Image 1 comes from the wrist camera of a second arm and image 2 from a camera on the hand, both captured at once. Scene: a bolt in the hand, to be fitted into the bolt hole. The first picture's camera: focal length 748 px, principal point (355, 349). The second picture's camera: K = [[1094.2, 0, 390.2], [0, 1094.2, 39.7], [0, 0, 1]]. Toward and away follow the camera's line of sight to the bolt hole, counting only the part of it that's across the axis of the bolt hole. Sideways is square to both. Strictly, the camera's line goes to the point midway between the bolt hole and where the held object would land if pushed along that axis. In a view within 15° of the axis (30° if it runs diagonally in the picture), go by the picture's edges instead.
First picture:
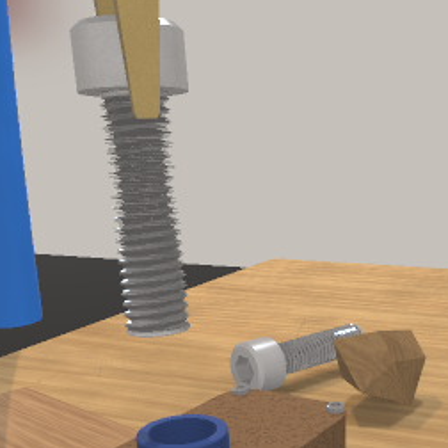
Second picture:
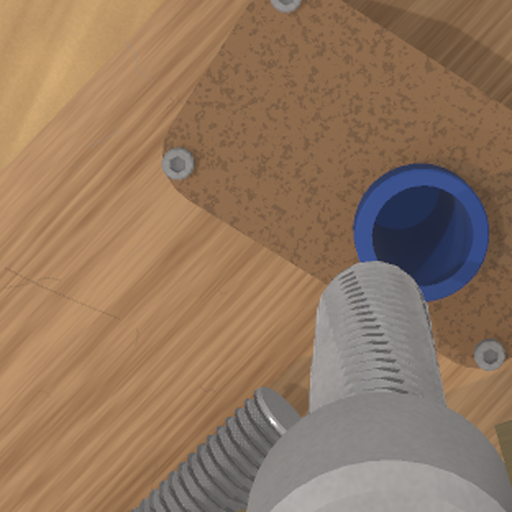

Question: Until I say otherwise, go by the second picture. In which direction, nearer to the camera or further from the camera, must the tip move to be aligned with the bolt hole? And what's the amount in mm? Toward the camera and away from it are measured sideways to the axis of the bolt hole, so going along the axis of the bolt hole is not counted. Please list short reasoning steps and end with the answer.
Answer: The second picture: tip at (372, 313), bolt hole at (422, 236)
The first picture: tip at (158, 331), bolt hole at (182, 430)
Let g be the gap along the axis, d the offset away from the second picture's camera, and s the offset to the right in the second picture
s ≈ -14.1 mm
In the second picture it looks 8.0 mm out along the axis: 0.27 g + 0.96 d + 0.11 s = 8.0
In the first picture it looks 31.4 mm out along the axis: 0.92 g - 0.07 d - 0.37 s = 31.4
Solving: g = 28.6 mm, d = 1.9 mm
Final answer: 1.9 mm nearer
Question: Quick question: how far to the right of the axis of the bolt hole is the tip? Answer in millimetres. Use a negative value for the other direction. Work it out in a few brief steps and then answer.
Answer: Tip at (372, 313), bolt hole at (422, 236)
Gap along the axis ≈ 28.5 mm
Pushed straight in, it lands at (361, 269)
Its miss has a component of 69.1 px to the left
Scale that way ≈ 4.91 px/mm
Offset = 69.1 / 4.91 = 14.1 mm
Final answer: -14.1
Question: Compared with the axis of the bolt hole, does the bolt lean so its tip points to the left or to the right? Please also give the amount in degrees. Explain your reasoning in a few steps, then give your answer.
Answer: Tip at (372, 313)
50 mm back along its center line: (378, 441)
If it were straight, that would be at (402, 432)
The difference has a component of 25.4 px to the left
At about 7.6 px/mm, that's 25.4 / 7.6 = 3.3 mm
Its rear end leans asin(3.3 / 50) = 4° that way, so its tip points to the right
Final answer: 4° right
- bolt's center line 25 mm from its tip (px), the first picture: (150, 250)
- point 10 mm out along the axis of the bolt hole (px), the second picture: (429, 248)
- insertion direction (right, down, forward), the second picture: [-0.09, -0.07, 0.99]
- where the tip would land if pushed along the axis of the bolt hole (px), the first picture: (166, 416)
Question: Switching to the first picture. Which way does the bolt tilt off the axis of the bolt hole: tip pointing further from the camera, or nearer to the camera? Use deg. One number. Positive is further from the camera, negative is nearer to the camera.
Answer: -4
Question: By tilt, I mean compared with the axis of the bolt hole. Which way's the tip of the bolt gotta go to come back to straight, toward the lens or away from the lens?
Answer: Away
